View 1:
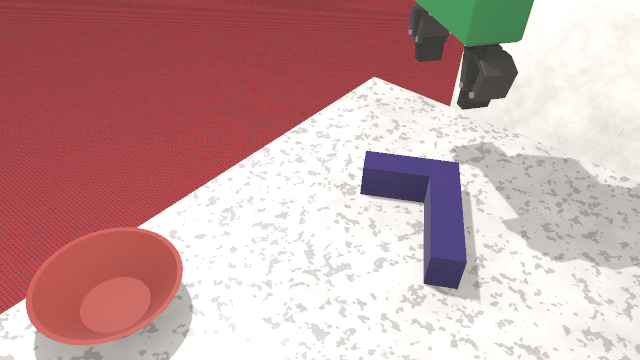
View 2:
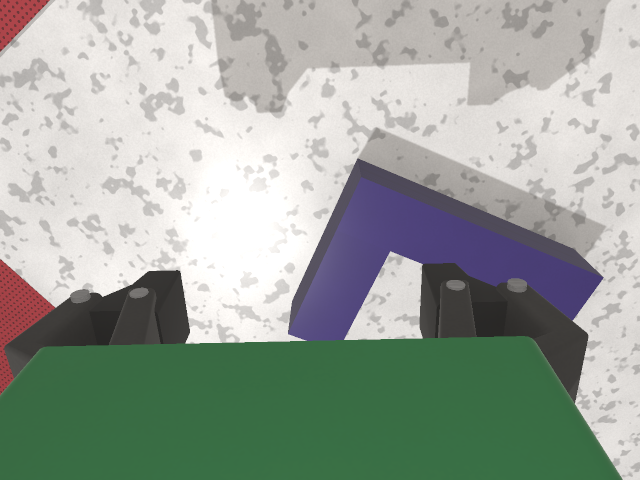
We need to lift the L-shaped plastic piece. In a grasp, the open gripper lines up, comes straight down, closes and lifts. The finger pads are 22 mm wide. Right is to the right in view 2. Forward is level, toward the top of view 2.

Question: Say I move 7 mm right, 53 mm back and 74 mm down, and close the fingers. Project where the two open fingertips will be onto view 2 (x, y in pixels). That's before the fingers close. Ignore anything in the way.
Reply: [253, 320] and [401, 316]

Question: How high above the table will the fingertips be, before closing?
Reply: 28 mm

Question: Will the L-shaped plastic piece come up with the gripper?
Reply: Yes
